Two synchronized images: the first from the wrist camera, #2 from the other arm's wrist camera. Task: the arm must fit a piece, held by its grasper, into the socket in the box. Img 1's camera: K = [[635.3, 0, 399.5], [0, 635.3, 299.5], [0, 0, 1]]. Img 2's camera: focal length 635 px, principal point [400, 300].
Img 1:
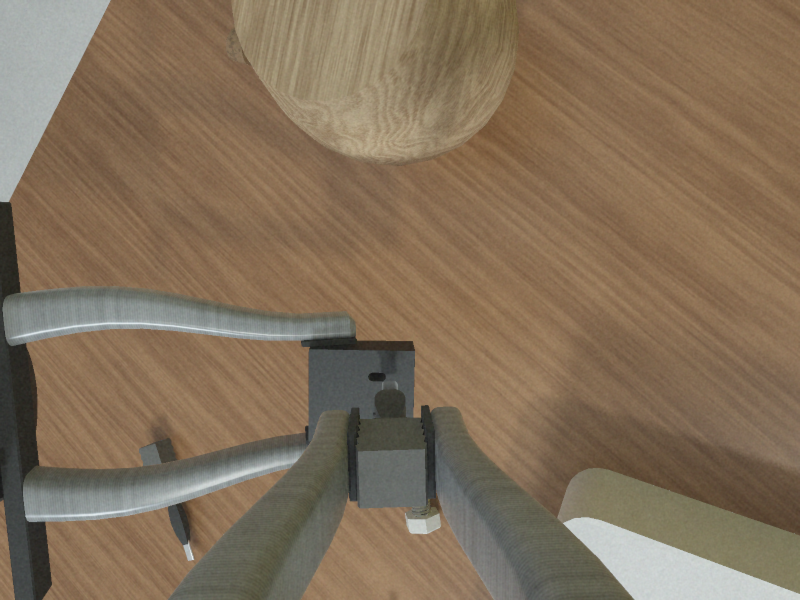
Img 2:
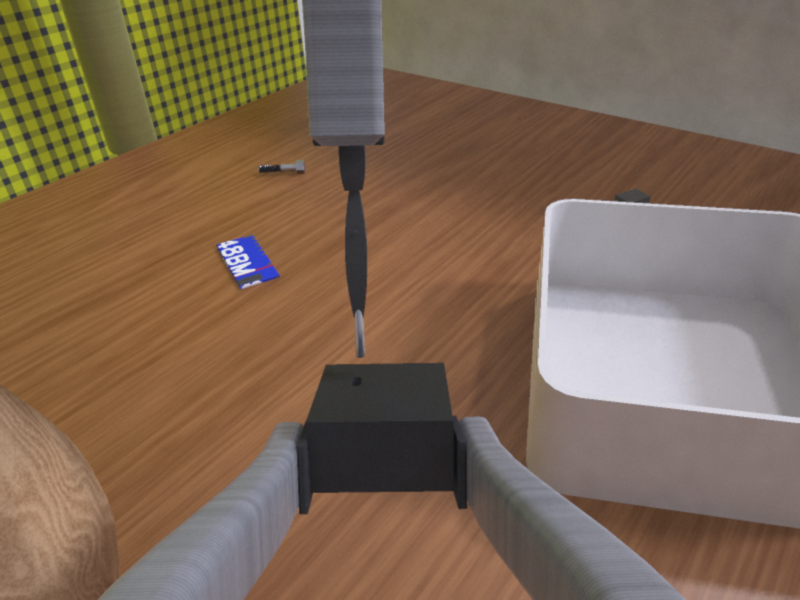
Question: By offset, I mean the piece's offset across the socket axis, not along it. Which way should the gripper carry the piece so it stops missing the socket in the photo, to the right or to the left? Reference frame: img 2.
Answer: It should carry it to the left.
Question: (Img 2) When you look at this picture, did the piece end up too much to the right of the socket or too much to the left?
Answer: right
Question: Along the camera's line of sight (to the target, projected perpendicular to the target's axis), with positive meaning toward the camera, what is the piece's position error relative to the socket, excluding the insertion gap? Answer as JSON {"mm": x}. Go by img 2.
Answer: {"mm": -3.7}
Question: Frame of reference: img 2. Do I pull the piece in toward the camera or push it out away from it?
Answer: Pull it in toward the camera, 3.7 mm.
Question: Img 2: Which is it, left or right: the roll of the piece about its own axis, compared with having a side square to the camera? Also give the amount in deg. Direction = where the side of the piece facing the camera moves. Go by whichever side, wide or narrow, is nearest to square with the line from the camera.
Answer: 2° left
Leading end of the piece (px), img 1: [389, 384]
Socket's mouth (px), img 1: [377, 377]
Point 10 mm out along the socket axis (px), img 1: [376, 385]
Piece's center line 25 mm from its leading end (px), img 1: [390, 408]
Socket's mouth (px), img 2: [355, 381]
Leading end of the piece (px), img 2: [360, 354]
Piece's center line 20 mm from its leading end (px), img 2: [357, 271]
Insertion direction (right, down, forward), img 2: [0.02, 0.97, 0.25]
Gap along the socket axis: 5.2 mm
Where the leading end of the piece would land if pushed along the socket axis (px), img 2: [361, 375]
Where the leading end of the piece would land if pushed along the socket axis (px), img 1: [389, 380]
